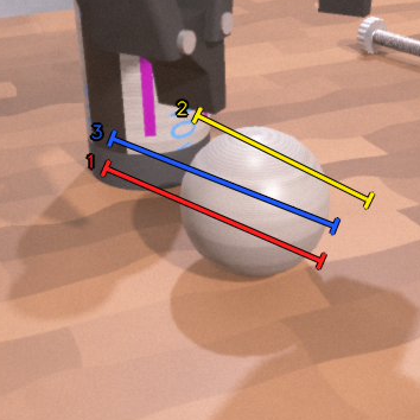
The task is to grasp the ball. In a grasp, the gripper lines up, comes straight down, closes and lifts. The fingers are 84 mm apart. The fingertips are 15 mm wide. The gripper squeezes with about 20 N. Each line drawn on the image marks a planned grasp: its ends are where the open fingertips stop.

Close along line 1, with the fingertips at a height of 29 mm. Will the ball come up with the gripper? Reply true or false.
false
